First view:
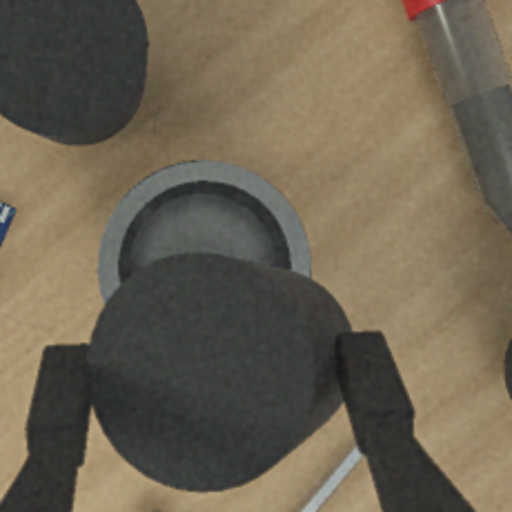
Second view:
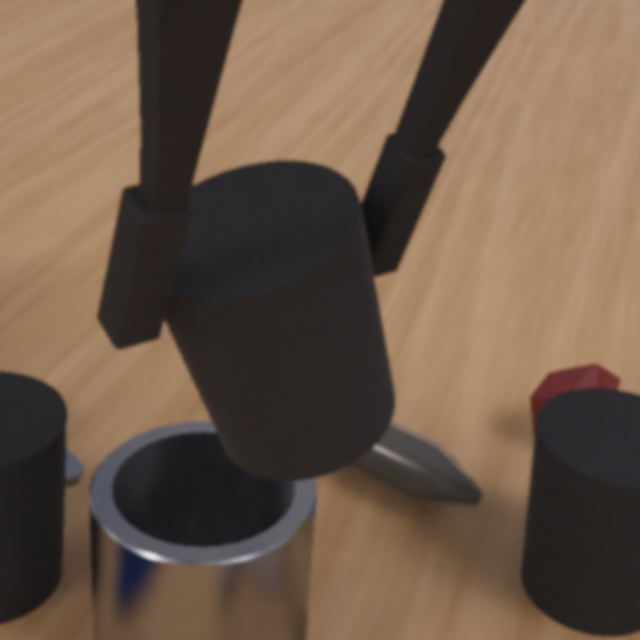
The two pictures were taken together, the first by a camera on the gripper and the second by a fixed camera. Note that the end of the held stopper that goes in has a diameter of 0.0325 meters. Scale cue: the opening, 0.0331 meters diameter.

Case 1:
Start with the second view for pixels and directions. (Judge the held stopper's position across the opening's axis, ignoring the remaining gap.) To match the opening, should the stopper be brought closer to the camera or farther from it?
Farther

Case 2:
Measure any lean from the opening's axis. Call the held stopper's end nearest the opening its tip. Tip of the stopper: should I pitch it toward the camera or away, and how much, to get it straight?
Toward, 10°

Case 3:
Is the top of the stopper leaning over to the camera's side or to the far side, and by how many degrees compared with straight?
To the camera's side, 10 degrees.

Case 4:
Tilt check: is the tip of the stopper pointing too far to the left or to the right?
right

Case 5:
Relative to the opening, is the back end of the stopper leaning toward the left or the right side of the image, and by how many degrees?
Toward the left side, 16 degrees

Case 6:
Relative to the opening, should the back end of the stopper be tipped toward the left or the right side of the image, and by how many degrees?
Toward the right side, 16 degrees

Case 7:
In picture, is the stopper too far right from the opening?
Yes
